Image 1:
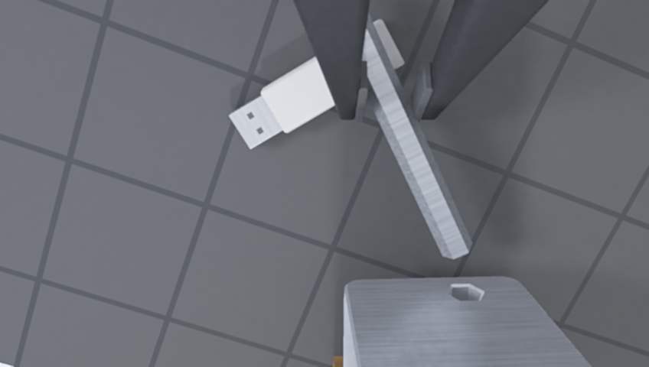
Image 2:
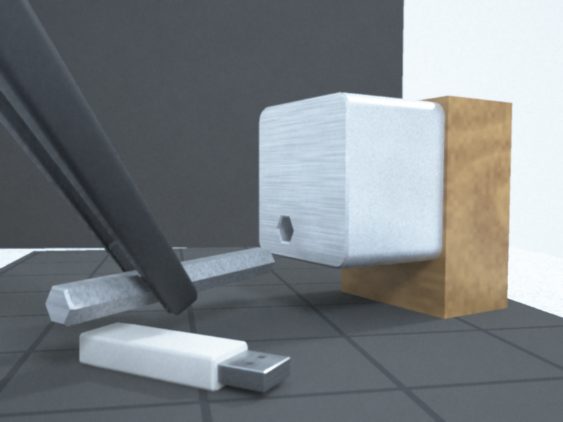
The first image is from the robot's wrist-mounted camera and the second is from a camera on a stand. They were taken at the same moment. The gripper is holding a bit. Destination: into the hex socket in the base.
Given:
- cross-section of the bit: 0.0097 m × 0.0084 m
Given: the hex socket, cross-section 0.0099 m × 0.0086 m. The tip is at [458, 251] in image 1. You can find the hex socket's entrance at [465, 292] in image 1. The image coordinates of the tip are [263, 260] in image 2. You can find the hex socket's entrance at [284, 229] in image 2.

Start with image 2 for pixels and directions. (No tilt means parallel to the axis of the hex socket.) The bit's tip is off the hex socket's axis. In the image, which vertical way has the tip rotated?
Up
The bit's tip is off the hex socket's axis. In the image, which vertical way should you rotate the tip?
Down
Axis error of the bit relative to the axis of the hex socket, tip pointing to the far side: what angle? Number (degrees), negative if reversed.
26
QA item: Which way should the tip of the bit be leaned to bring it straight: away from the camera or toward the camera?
The tip should be leaned 26° toward the camera.
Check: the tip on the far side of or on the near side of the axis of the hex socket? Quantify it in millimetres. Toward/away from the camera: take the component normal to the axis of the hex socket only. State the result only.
Far side, 2 mm
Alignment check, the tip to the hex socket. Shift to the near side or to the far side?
Near side
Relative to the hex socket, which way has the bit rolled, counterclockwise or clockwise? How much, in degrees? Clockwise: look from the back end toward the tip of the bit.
Clockwise, 3°
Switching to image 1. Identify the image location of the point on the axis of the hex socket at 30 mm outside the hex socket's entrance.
[473, 193]
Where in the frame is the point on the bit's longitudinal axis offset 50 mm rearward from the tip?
[389, 103]
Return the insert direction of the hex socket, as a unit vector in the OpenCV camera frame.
[0.00, 0.96, 0.29]
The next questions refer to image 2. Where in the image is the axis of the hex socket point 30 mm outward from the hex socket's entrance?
[206, 233]
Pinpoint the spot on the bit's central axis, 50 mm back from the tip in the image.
[162, 283]
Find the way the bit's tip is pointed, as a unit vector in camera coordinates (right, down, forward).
[0.52, -0.05, 0.85]
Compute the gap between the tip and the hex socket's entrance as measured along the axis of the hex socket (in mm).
8 mm
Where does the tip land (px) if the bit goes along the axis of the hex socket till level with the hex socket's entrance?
[284, 258]
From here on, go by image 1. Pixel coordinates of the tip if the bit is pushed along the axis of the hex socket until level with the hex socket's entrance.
[456, 275]
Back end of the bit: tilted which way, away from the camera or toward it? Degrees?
Toward the camera, 8°
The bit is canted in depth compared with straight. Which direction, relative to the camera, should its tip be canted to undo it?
Toward the camera
